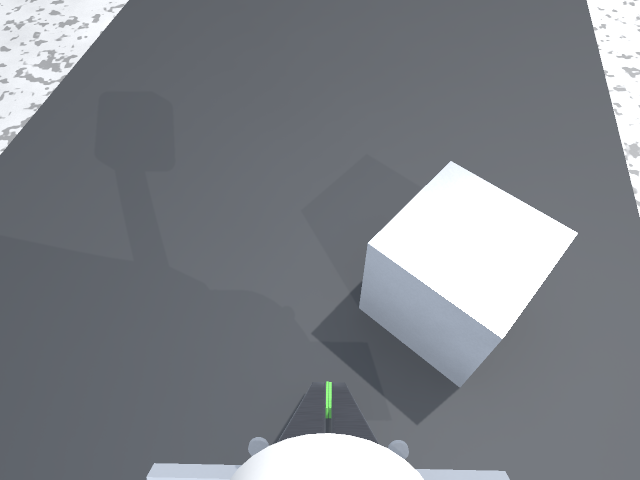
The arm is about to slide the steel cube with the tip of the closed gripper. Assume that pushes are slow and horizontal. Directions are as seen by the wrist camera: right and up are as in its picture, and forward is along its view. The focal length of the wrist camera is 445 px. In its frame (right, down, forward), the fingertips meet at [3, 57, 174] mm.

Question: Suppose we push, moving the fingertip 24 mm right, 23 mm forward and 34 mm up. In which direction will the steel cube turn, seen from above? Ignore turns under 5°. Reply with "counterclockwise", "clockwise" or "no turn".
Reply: clockwise

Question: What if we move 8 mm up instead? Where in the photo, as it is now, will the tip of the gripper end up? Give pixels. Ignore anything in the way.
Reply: [328, 365]

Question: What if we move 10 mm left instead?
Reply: [303, 386]
